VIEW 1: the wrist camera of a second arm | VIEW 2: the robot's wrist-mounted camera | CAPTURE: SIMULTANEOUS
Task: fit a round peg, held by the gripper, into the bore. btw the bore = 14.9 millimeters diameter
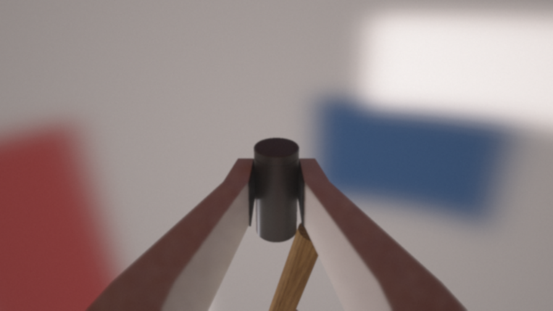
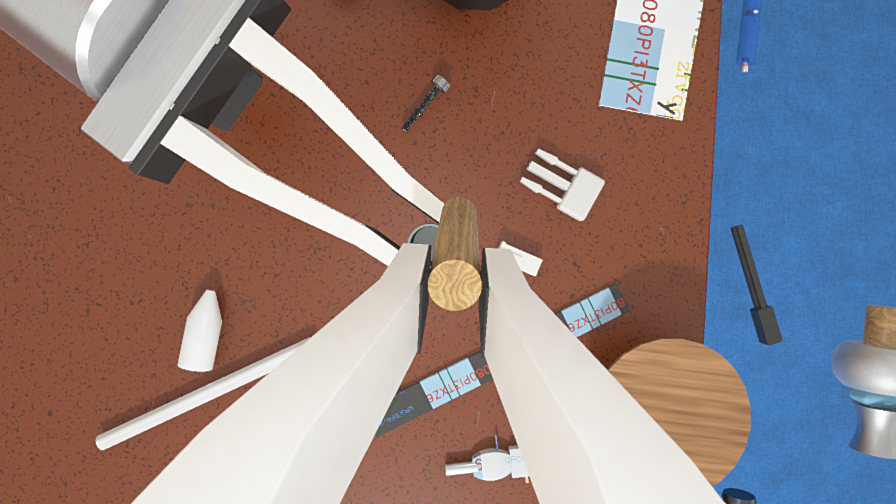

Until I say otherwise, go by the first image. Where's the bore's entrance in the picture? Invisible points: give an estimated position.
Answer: [276, 229]
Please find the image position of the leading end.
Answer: [312, 231]
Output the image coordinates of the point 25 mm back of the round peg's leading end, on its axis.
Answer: [297, 268]
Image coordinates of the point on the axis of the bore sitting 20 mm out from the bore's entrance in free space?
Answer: [276, 265]
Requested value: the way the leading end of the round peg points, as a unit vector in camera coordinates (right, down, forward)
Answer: [0.22, -0.82, -0.53]
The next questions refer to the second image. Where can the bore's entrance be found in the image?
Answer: [429, 246]
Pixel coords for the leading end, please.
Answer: [458, 214]
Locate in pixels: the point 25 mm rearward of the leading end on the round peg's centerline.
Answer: [457, 231]
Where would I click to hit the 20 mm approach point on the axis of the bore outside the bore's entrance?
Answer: [429, 248]
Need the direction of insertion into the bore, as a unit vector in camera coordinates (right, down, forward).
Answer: [-0.02, -0.04, 1.00]
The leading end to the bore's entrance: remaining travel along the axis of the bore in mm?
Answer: 2 mm
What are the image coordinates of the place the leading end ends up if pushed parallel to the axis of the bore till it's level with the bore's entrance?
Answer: [458, 214]
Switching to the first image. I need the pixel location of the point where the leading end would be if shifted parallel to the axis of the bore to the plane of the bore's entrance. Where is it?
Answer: [312, 227]
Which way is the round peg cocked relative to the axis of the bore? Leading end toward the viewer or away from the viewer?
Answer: toward
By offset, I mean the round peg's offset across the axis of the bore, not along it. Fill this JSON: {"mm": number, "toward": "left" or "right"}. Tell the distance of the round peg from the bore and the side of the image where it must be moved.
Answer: {"mm": 16, "toward": "left"}
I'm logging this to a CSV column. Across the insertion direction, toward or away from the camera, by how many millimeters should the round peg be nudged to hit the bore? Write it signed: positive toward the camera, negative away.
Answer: 3
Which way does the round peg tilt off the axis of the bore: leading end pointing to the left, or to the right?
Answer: right
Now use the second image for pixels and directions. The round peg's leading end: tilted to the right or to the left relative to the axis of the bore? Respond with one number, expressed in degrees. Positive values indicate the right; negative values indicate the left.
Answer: 2.7
